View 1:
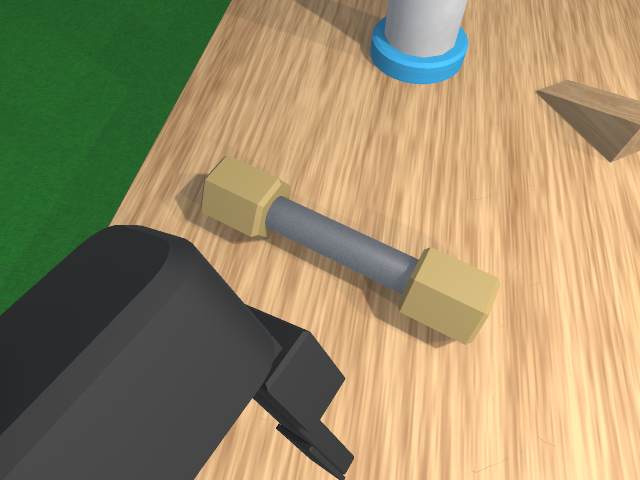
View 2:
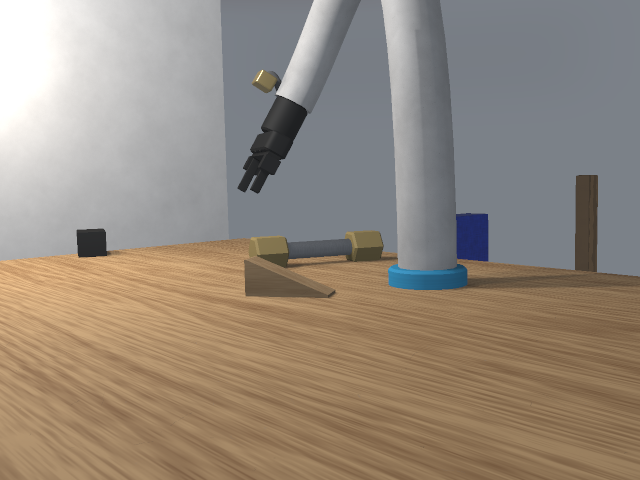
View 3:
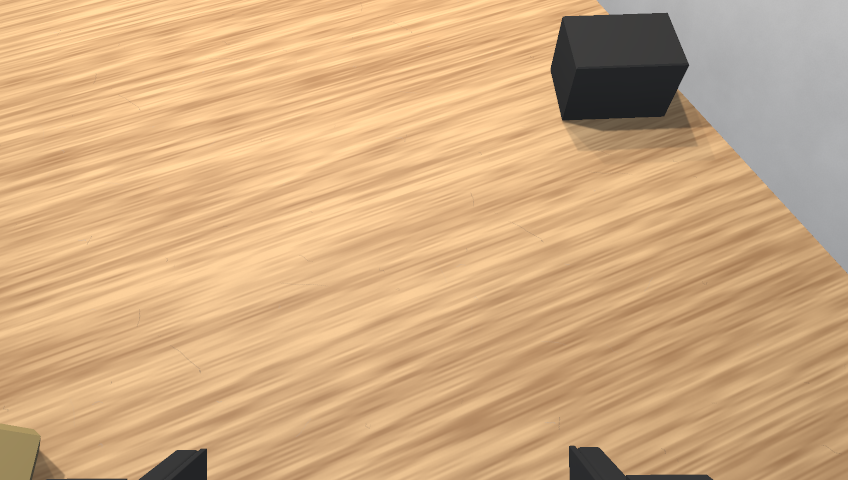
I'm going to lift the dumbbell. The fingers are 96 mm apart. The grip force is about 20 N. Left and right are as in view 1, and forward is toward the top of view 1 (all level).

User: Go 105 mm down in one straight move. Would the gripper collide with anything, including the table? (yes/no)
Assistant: yes
